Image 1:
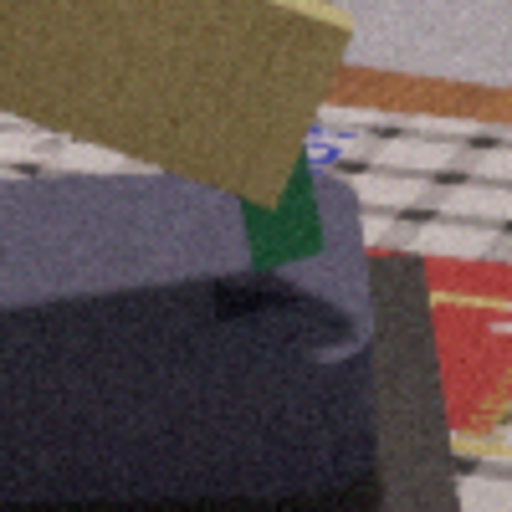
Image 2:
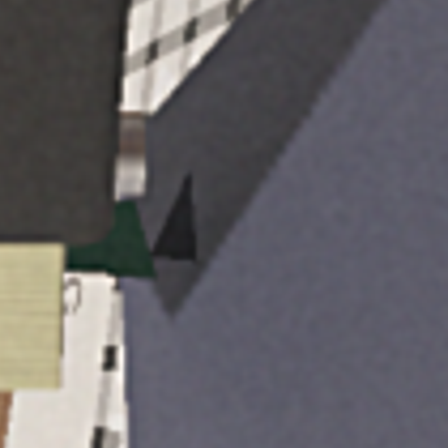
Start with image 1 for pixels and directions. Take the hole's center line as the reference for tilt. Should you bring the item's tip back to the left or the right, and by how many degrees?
The left, 10°
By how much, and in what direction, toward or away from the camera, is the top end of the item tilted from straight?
13° away from the camera
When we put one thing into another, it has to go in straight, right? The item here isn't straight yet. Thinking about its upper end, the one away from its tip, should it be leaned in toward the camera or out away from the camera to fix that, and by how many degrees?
In toward the camera, 13 degrees.
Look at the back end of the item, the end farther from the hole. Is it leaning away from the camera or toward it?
Away
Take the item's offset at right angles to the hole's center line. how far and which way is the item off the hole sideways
4 mm right
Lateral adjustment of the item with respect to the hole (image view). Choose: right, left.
Left
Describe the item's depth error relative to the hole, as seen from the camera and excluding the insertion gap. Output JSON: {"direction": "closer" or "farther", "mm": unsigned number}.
{"direction": "farther", "mm": 2}
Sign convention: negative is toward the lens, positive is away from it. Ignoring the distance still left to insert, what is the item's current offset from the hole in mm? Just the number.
2
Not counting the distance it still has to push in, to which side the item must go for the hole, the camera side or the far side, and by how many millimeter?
To the camera side, 2 mm.
